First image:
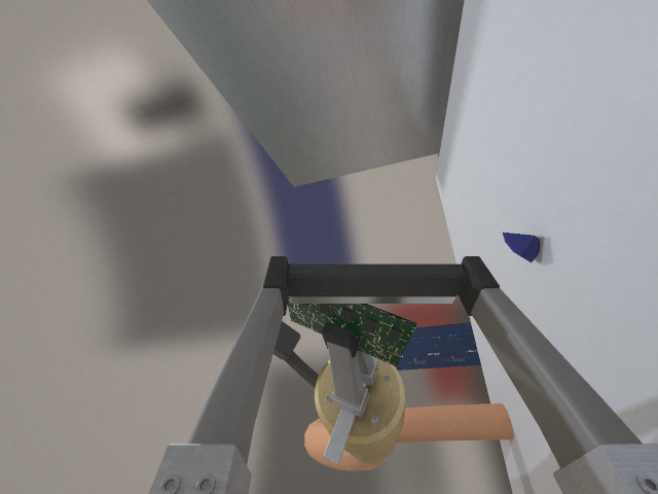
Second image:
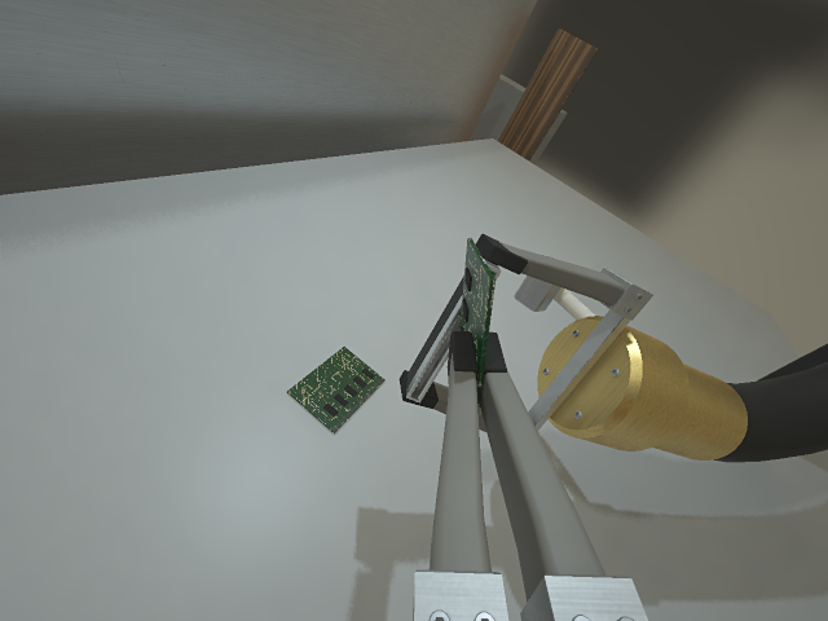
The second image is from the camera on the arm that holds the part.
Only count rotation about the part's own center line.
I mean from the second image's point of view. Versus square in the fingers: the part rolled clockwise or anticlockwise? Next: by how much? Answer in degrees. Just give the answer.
0 deg
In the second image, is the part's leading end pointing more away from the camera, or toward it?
away
